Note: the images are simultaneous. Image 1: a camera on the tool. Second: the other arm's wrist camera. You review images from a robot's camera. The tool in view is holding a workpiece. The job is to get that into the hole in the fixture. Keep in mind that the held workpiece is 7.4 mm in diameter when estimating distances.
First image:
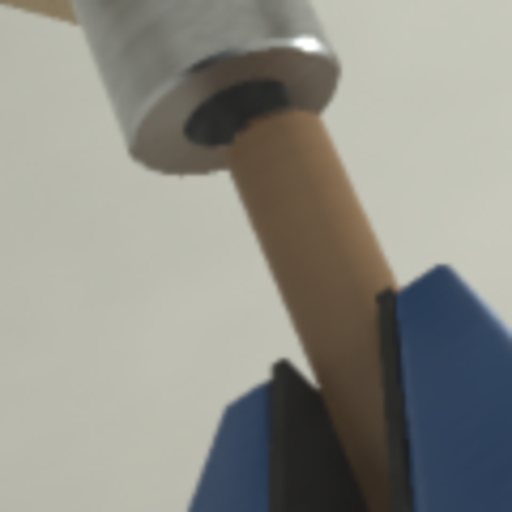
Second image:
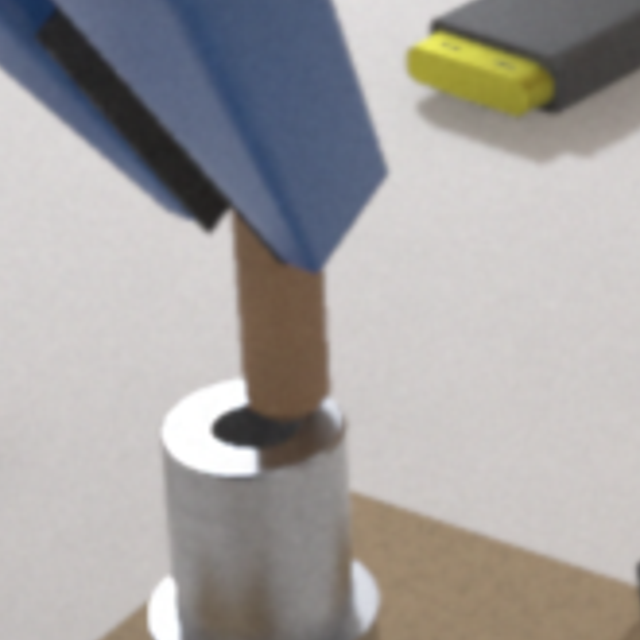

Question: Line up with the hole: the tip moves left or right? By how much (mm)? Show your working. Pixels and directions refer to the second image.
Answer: Tip at [288, 404], hole at [253, 425]
Gap along the axis ≈ 0.2 mm
Pushed straight in, it lands at [288, 406]
Its miss has a component of 35.5 px right
Scale that way ≈ 11.99 px/mm
Offset = 35.5 / 11.99 = 3.0 mm
Answer: Left, 3.0 mm

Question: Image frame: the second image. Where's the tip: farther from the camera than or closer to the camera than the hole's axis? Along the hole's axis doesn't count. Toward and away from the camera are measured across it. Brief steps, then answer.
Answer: The second image: tip at [288, 404], hole at [253, 425]
The first image: tip at [269, 129], hole at [238, 113]
Let g be the gap along the axis, d the offset away from the second image's camera, and s the offset to the right in the second image
s ≈ 3.0 mm
In the second image it looks 1.5 mm out along the axis: 0.85 g + 0.52 d = 1.5
In the first image it looks 1.5 mm across the axis (right is positive): 0.94 d - 0.33 s = 1.5
Solving: g = 0.1 mm, d = 2.6 mm
Answer: Farther

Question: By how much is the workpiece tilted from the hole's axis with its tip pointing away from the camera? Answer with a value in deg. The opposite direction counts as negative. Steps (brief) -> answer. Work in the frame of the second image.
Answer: If it were straight, the workpiece would be seen about 59° from end-on
It's seen about 59° from end-on
Its back end leans 59 - 59 = 0°
Answer: 0

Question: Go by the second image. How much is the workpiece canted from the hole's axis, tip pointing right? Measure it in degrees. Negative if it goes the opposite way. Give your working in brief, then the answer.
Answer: Tip at [288, 404]
10 mm back along its center line: [281, 302]
If it were straight, that would be at [282, 302]
The difference has a component of 0.7 px left
At about 12.11 px/mm, that's 0.7 / 12.11 = 0.1 mm
Its back end leans asin(0.1 / 10) = 1° that way, so its tip points right
Answer: 1

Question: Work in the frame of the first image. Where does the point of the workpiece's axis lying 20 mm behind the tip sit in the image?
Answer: [378, 379]

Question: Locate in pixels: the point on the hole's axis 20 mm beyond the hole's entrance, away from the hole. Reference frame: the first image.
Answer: [347, 369]

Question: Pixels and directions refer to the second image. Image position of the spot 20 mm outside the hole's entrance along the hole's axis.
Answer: [240, 214]

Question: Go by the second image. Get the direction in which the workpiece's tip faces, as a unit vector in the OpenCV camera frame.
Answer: [-0.01, 0.91, 0.41]

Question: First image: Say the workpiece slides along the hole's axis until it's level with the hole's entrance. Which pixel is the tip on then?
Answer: [268, 127]
